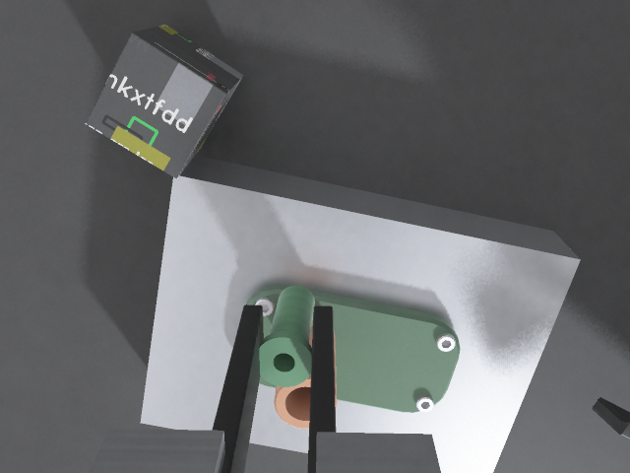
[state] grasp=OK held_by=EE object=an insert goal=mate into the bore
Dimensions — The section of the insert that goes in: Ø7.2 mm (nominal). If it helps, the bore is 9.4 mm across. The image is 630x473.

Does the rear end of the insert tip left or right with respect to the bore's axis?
left
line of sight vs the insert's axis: 29 degrees
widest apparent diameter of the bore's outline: 41 px
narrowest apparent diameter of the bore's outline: 34 px
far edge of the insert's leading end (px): [295, 317]
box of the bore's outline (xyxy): [285, 387, 325, 420]
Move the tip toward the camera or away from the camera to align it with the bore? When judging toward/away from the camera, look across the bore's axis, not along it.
away
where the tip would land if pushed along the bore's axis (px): [298, 284]
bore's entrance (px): [305, 404]
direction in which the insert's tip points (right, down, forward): [0.07, -0.37, 0.92]
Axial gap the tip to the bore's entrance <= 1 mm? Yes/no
no
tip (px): [296, 301]
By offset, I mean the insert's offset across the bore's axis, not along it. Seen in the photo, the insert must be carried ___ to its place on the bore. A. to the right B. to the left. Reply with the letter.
A
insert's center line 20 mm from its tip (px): [285, 357]
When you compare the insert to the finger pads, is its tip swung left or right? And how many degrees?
right, 3 degrees
